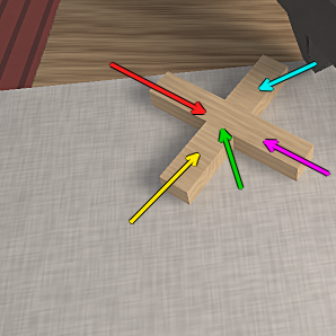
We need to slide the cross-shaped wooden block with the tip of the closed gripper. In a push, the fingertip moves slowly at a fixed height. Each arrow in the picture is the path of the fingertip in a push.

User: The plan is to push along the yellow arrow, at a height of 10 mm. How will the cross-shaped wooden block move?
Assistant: It slides along with almost no turn.
